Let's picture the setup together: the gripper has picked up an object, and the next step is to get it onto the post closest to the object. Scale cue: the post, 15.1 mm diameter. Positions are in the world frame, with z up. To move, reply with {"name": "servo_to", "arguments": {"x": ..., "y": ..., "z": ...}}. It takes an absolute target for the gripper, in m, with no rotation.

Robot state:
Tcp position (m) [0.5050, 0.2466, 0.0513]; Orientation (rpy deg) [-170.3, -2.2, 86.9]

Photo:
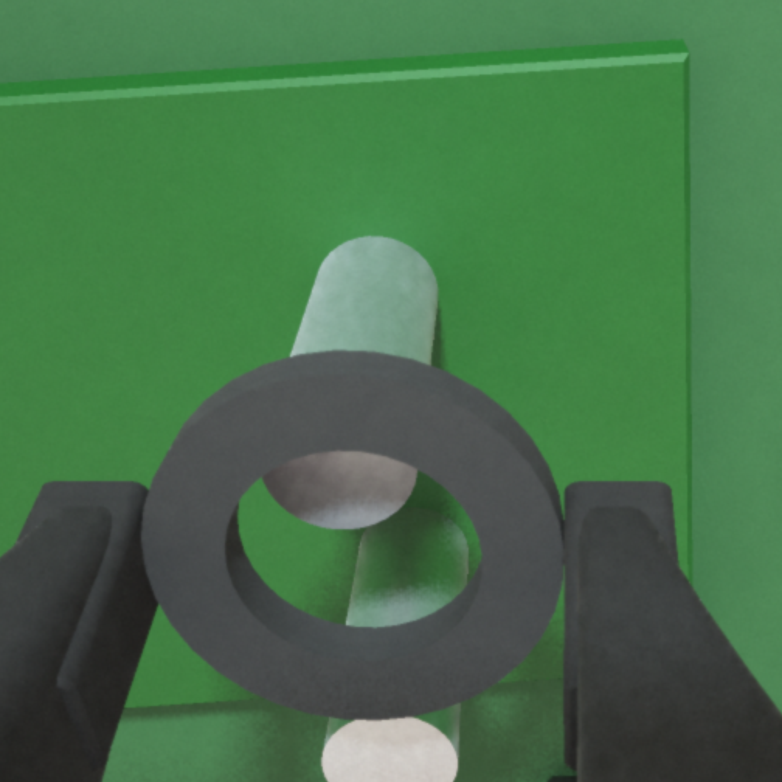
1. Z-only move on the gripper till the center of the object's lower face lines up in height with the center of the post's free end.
{"name": "servo_to", "arguments": {"x": 0.5050, "y": 0.2466, "z": 0.0456}}
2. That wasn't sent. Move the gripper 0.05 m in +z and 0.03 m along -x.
{"name": "servo_to", "arguments": {"x": 0.4750, "y": 0.2466, "z": 0.1013}}
